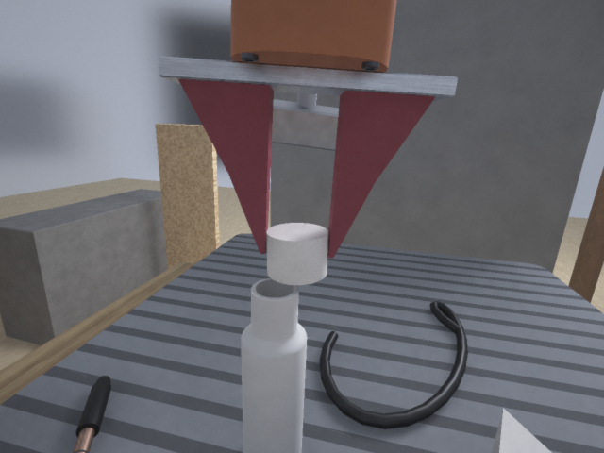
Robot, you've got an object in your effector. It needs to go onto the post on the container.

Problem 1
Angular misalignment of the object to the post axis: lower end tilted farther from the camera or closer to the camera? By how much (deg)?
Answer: 0 degrees
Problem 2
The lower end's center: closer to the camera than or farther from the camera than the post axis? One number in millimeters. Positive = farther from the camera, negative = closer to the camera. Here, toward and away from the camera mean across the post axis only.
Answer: 5.9
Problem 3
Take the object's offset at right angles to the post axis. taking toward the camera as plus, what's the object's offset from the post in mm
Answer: -5.9 mm
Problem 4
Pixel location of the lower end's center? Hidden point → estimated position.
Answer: (297, 272)
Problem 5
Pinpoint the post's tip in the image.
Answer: (275, 288)
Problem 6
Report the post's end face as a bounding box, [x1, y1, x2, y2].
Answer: [251, 277, 298, 300]
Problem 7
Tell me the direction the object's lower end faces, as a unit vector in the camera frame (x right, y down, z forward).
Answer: [-0.01, 0.96, 0.27]
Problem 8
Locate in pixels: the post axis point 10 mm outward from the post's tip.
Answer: (275, 264)
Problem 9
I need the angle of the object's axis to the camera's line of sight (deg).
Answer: 65
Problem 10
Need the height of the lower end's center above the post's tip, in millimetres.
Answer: 4.3
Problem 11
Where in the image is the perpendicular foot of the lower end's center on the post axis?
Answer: (275, 278)
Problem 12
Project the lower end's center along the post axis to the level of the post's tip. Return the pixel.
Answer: (296, 281)
